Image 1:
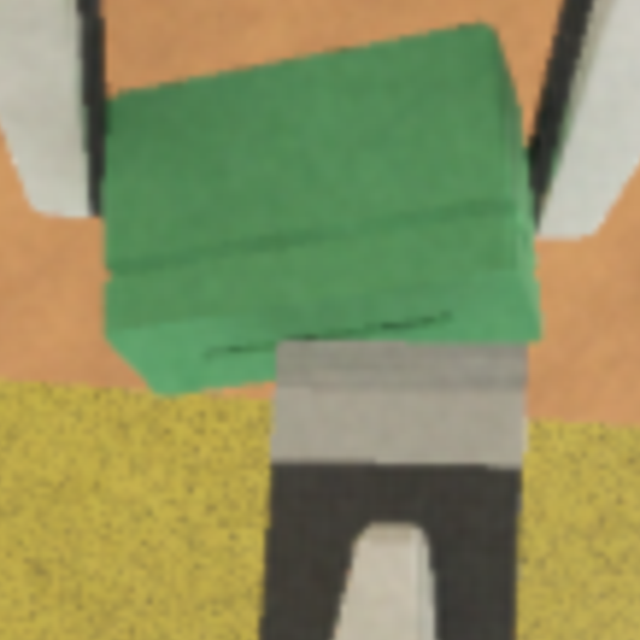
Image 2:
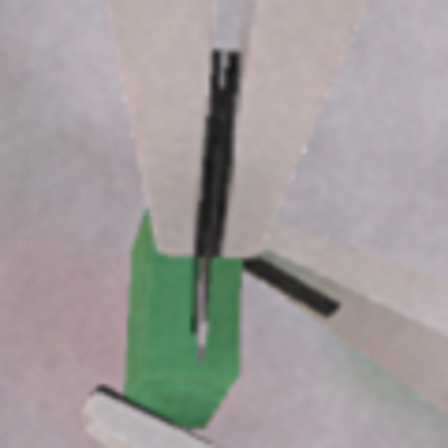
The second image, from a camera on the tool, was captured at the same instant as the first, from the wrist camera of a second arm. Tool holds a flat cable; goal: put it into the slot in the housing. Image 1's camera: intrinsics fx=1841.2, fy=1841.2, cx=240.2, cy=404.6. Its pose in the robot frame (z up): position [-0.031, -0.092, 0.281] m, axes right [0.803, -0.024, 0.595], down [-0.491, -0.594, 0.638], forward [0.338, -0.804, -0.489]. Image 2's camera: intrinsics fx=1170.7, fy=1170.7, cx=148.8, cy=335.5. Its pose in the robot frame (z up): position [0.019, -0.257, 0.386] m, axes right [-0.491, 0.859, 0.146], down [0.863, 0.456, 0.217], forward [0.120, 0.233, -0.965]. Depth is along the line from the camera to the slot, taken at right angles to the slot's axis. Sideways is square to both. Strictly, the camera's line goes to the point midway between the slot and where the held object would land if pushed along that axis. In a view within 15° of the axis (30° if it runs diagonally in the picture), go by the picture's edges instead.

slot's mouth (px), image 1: (325, 337)
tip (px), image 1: (400, 343)
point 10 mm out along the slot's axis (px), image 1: (330, 449)
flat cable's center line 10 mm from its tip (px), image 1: (394, 463)
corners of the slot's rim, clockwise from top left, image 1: (202, 353), (449, 315), (452, 321), (207, 359)
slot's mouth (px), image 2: (196, 273)
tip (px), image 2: (201, 305)
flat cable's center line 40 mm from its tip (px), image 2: (218, 118)
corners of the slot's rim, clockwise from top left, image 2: (194, 215), (202, 216), (199, 334), (191, 333)
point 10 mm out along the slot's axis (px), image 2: (211, 242)
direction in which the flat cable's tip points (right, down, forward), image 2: [-0.02, 0.57, 0.82]
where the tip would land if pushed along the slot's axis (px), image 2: (199, 310)
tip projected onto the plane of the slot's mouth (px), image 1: (399, 323)
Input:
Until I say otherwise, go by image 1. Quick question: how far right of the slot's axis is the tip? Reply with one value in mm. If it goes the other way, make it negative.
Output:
6.2
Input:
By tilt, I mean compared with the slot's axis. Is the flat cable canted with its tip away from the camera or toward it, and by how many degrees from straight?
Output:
Tip toward the camera, 12°
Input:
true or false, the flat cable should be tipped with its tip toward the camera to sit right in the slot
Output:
false
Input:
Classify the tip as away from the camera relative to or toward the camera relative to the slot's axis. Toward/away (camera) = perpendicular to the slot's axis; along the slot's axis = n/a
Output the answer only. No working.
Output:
toward
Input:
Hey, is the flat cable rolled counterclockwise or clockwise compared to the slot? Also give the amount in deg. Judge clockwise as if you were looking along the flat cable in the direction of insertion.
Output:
clockwise, 1 degree
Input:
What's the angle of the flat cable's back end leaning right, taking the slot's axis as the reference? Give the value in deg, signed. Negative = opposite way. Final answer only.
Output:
-6
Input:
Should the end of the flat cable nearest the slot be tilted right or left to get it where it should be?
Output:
left
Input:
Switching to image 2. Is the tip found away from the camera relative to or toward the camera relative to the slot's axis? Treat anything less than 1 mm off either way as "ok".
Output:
toward
